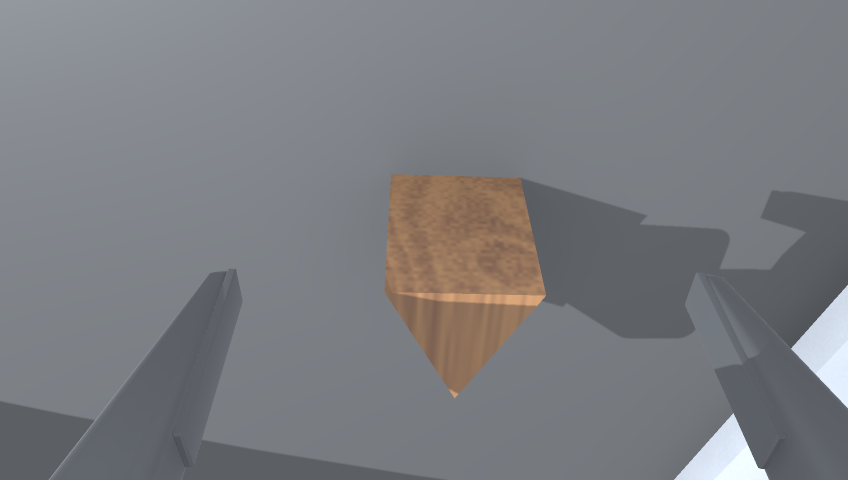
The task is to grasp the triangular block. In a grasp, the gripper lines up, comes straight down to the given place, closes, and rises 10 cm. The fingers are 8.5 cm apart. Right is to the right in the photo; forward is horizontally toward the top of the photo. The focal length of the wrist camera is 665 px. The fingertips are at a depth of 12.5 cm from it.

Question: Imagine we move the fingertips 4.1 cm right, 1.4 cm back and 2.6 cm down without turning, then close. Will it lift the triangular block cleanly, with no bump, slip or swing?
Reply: No.

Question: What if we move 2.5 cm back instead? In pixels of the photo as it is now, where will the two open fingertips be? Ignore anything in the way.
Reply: (260, 373) and (660, 375)
